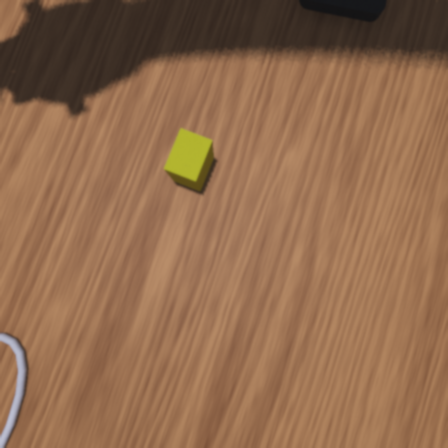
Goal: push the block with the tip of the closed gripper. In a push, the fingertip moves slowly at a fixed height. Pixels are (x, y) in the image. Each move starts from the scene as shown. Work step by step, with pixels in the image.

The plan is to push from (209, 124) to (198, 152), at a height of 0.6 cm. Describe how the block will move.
Center of mass: (191, 162)
The line of the push goes through the center of mass.
That leaves almost no lever to turn it.
Answer: It slides along with almost no turn.

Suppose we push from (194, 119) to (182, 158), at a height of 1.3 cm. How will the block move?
Center of mass: (191, 162)
Looking along the push, its line passes 0.8 cm right of the center of mass.
Pushing on the right turns it counterclockwise.
Answer: It slides, and turns counterclockwise by about 35° (seen from above).
